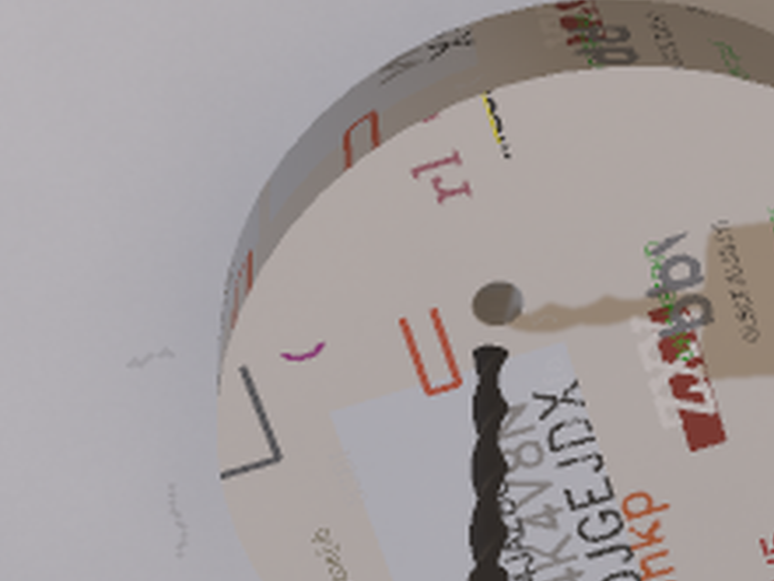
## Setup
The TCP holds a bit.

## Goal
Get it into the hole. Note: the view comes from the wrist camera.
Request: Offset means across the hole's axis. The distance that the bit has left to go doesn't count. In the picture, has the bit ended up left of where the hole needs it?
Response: Yes
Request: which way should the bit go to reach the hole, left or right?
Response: right
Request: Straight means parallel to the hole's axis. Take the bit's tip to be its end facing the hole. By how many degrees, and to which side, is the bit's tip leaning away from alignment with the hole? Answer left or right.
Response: 6.0 degrees, right
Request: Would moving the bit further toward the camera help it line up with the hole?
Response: Yes
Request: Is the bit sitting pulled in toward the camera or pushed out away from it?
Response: Pushed out away from the camera, 2 mm.
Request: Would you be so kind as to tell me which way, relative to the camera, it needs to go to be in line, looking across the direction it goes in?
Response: Toward the camera
